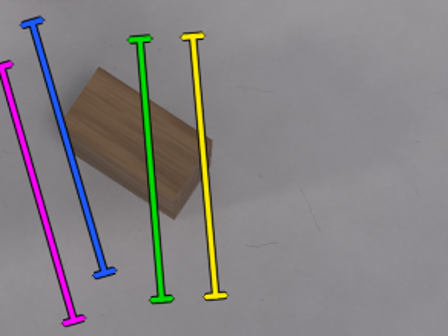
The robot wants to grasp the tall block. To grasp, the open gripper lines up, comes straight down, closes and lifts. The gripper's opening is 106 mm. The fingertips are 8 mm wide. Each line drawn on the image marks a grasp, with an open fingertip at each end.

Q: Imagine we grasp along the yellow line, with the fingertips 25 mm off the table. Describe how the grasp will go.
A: It slips out as the fingers close.
